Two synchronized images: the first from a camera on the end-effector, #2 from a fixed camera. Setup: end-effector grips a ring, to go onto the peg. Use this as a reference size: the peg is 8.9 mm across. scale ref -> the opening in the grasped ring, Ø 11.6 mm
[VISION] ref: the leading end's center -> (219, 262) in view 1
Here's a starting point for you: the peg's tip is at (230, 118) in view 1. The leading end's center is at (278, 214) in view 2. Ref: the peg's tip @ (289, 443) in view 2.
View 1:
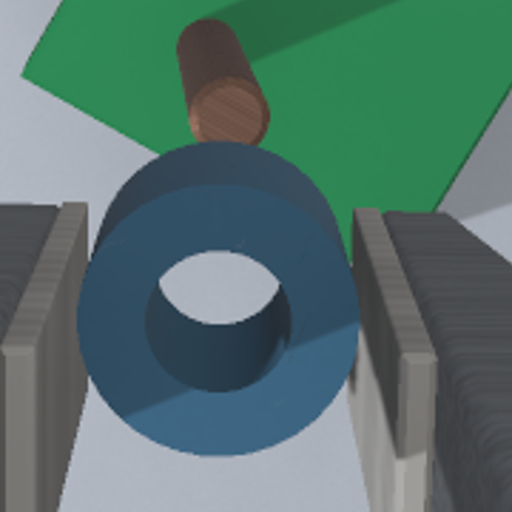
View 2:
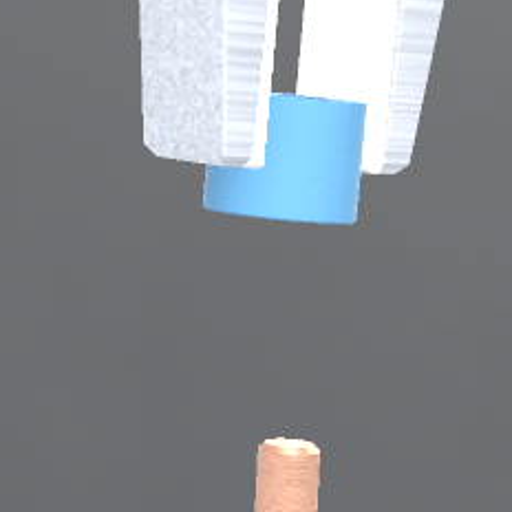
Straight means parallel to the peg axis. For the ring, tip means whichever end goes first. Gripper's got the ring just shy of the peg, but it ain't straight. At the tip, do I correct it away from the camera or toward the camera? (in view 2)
Away
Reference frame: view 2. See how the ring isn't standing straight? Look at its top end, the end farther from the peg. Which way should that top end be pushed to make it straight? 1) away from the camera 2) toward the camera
2
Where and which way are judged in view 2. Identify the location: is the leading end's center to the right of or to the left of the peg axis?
Left
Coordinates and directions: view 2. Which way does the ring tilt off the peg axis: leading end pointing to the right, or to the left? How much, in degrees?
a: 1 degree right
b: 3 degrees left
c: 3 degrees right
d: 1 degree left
b
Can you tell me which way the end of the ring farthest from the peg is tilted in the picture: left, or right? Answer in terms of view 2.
Right
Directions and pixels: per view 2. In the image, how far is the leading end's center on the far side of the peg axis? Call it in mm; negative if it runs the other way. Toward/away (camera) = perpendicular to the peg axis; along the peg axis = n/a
6.8
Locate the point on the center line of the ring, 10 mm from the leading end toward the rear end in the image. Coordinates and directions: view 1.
(218, 294)
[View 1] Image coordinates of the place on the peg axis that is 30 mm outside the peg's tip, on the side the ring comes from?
(250, 181)
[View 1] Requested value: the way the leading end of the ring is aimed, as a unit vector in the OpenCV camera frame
[0.00, -0.16, 0.99]
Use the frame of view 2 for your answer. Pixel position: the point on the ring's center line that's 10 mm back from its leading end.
(285, 147)
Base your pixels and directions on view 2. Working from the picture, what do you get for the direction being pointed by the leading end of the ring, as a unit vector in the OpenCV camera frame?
[-0.09, 1.00, 0.01]
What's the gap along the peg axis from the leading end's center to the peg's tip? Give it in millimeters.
32.3 mm
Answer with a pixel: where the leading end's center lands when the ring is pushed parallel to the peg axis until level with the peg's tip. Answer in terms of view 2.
(268, 433)
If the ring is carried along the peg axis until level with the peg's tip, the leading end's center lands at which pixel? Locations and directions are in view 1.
(203, 180)
